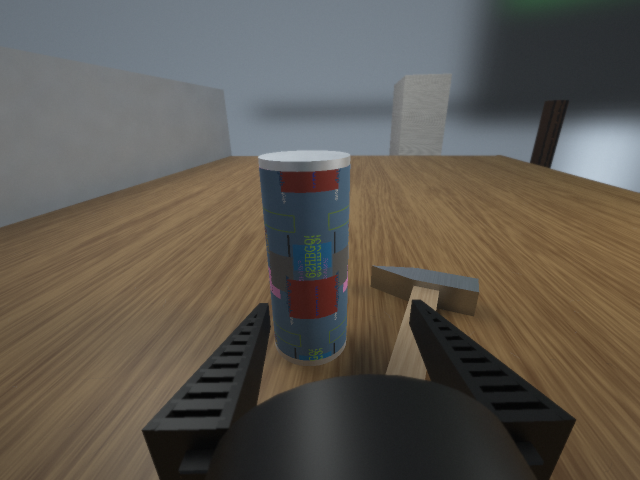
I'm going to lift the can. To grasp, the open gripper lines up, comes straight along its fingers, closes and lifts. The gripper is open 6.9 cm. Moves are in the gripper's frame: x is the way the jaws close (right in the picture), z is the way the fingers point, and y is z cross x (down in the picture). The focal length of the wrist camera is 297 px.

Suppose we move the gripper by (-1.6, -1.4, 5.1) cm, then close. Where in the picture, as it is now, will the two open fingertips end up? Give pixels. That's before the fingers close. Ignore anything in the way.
(253, 247) and (362, 244)

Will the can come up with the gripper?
Yes
